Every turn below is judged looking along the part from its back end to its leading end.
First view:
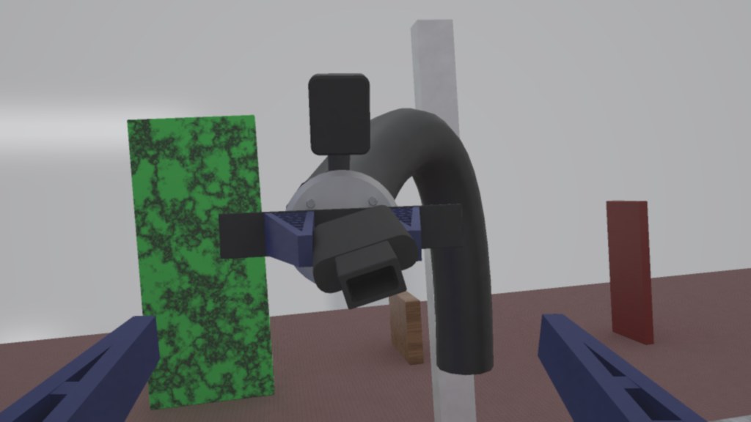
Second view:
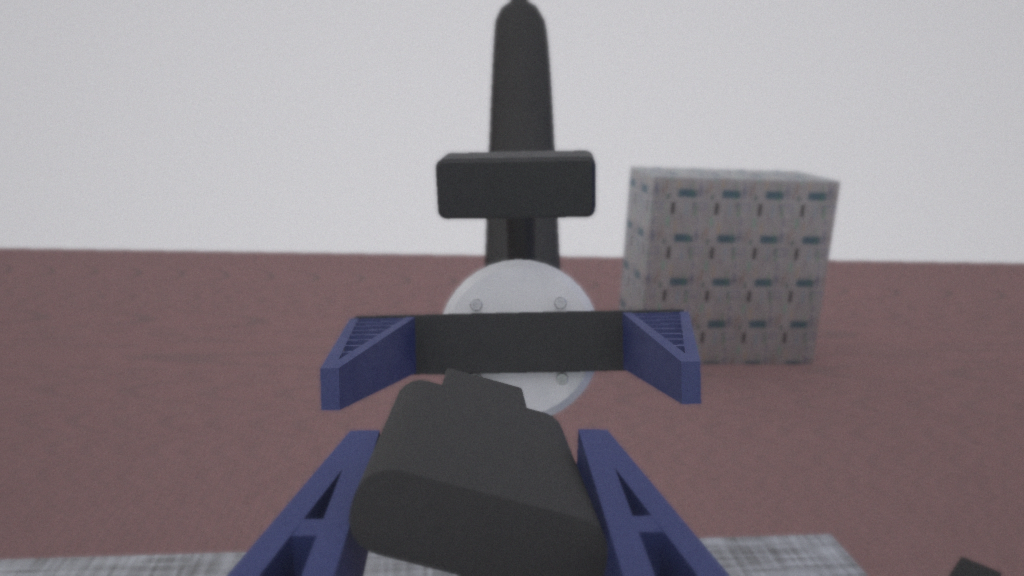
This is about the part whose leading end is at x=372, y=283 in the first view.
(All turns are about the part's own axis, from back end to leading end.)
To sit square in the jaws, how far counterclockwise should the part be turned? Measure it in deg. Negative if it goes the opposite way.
16

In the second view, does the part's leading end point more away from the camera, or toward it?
Away

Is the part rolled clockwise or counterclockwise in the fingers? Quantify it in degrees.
Clockwise, 16°
